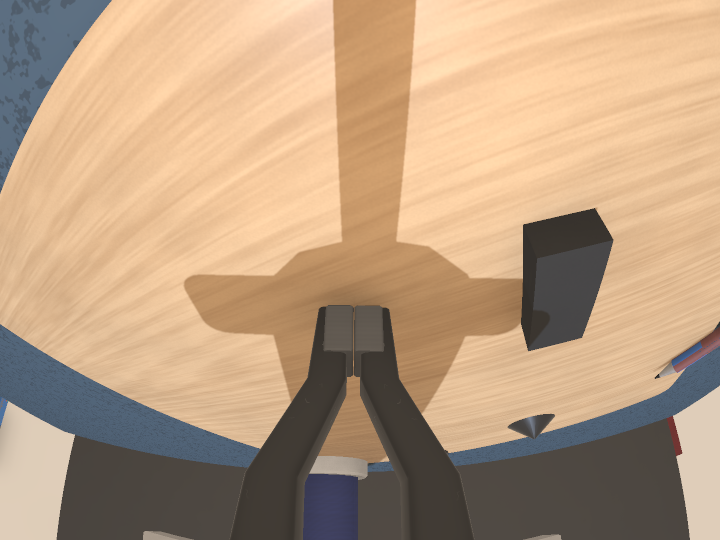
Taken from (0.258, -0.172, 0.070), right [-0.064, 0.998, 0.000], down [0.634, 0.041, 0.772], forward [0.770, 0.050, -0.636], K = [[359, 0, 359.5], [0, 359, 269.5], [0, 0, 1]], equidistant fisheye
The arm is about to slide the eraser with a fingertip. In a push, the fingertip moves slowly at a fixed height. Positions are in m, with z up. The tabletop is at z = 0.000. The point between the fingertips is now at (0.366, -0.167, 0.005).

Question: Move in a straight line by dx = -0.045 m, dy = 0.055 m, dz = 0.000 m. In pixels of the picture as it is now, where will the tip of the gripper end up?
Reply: (551, 241)

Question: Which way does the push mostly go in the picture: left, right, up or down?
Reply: right

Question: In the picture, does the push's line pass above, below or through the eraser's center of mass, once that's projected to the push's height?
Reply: Above it

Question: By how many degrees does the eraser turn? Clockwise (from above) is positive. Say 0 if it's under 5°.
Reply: 32
